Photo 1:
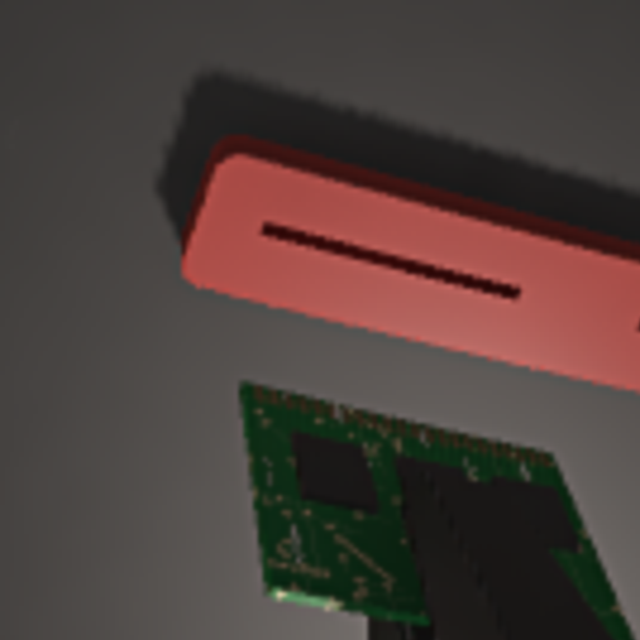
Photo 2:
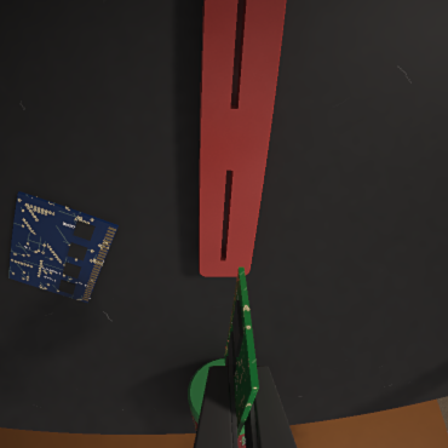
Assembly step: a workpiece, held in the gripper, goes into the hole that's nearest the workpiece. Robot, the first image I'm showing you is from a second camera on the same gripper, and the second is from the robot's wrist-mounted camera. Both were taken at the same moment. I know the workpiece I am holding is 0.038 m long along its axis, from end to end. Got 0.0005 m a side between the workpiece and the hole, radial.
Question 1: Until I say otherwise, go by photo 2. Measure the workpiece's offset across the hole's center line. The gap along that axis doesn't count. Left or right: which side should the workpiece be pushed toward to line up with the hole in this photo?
right
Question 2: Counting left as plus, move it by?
-2 mm
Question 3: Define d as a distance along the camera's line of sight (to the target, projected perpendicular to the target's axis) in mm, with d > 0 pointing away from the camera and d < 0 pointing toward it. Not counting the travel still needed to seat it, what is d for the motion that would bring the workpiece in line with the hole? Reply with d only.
-7
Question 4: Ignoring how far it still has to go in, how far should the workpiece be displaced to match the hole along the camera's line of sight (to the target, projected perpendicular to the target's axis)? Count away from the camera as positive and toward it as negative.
-7 mm
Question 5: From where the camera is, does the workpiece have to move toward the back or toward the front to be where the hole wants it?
front
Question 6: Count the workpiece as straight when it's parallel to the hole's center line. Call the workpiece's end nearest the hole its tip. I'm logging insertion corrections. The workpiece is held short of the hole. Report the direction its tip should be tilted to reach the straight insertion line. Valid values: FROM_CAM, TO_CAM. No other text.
TO_CAM
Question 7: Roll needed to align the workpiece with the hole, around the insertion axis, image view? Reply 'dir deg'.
ccw 2
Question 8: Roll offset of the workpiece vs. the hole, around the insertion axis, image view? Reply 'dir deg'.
cw 2
